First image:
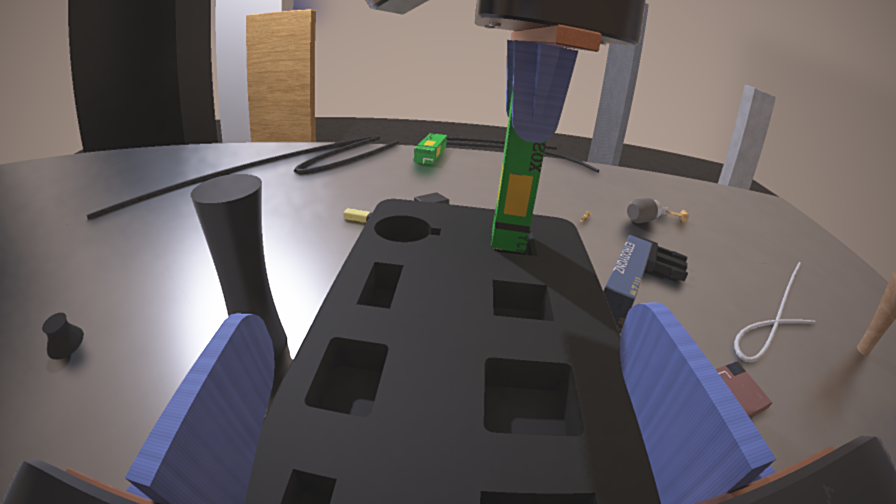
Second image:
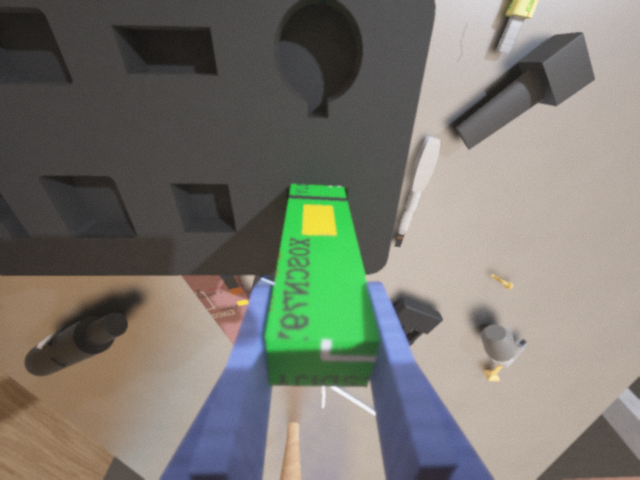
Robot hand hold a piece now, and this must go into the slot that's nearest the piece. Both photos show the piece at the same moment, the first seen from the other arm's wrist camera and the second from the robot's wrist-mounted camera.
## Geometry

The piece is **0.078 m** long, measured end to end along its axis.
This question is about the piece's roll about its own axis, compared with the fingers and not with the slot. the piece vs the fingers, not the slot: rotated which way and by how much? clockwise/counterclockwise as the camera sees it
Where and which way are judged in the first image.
clockwise, 5°
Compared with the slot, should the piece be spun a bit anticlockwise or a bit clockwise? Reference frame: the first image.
anticlockwise
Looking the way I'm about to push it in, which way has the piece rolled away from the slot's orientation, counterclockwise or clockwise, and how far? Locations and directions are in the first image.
Clockwise, 3°.
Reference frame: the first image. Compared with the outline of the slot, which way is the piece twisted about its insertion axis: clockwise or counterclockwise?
It's twisted clockwise.
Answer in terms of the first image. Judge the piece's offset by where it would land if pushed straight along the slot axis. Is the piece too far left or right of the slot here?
left
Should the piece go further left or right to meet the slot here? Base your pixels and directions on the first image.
right
